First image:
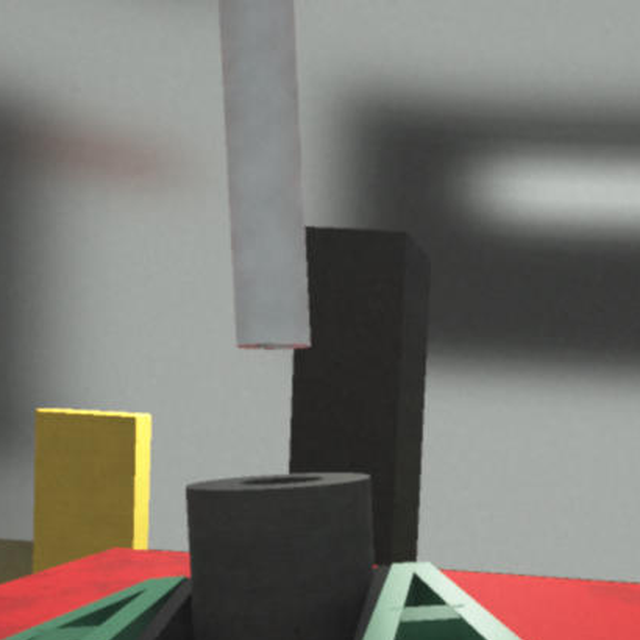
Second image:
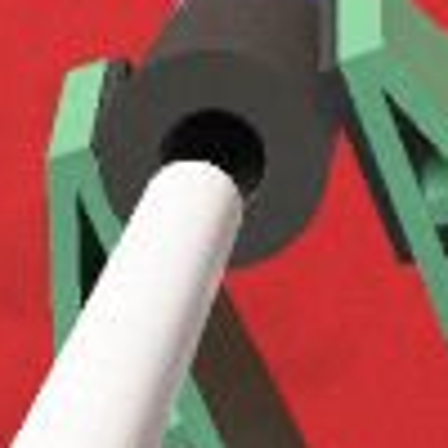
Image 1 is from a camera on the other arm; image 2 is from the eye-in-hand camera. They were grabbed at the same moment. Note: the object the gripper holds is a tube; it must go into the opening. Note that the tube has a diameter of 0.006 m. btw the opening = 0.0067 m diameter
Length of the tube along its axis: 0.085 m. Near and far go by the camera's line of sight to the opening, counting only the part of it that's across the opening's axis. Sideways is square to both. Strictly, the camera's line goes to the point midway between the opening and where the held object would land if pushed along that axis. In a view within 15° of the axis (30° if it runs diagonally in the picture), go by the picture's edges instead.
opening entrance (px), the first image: (280, 480)
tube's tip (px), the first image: (273, 346)
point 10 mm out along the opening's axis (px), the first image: (274, 363)
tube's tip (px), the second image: (193, 208)
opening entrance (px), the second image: (213, 161)
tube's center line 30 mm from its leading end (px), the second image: (119, 378)
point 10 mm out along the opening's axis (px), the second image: (195, 202)
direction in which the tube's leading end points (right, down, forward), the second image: [-0.03, -0.28, 0.96]
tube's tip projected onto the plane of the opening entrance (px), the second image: (213, 161)
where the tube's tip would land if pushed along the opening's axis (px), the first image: (280, 480)
